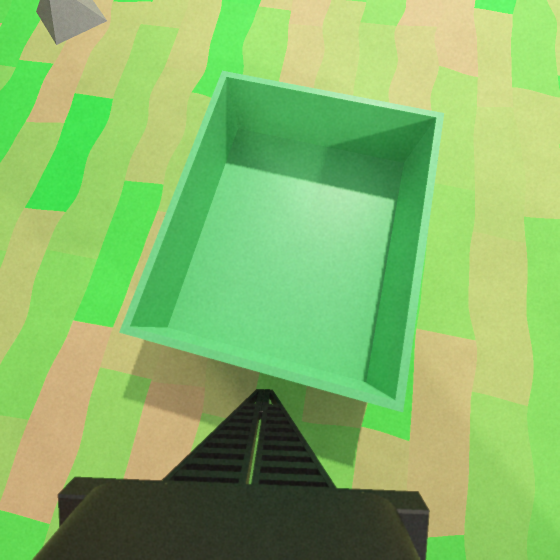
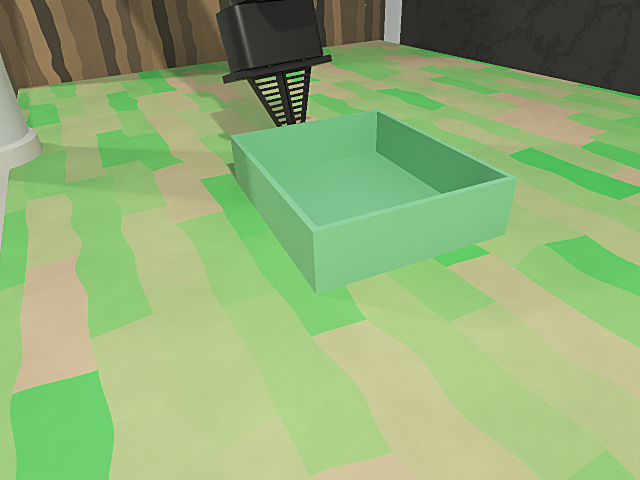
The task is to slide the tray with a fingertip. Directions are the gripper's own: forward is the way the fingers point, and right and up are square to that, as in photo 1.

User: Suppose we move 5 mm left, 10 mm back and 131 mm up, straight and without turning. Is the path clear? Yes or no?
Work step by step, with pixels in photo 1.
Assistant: Path of the gripper's tip: (264, 392) to (257, 141)
Height above the table: 13 mm to 59 mm
After 13 mm, a finger hits the tray at (272, 367).
Answer: No

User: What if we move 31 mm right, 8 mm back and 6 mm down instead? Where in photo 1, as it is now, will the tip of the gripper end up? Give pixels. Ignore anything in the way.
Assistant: (321, 414)
